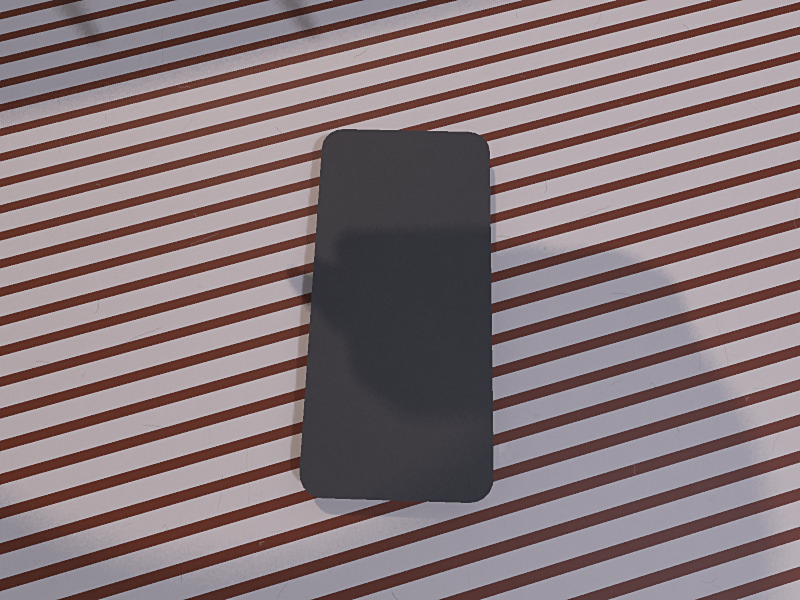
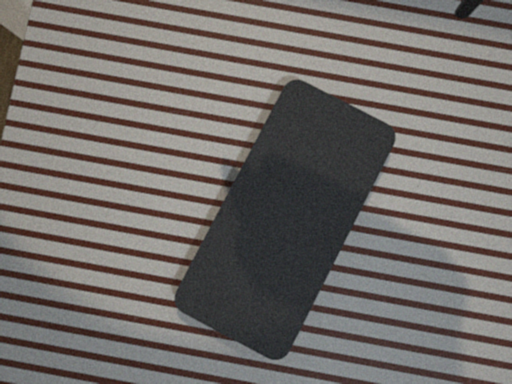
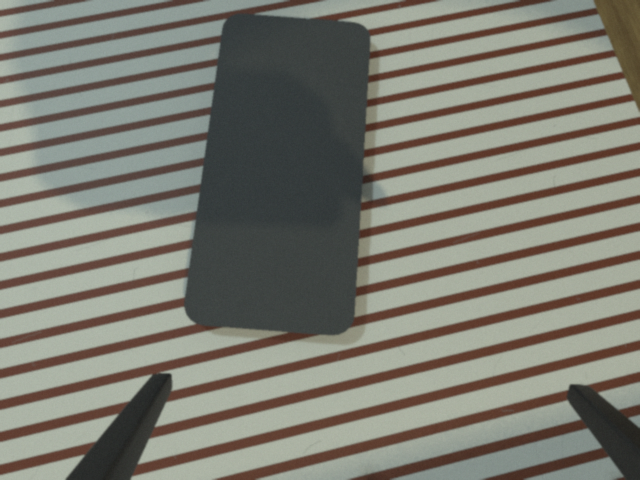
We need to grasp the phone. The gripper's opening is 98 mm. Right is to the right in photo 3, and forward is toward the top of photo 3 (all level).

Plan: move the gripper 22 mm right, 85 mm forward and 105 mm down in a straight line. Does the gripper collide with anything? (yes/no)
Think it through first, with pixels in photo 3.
Path of the gripper's tip: (370, 386) to (382, 192)
Height above the table: 96 mm to -9 mm
After 111 mm, a finger hits the phone at (270, 213).
Answer: yes
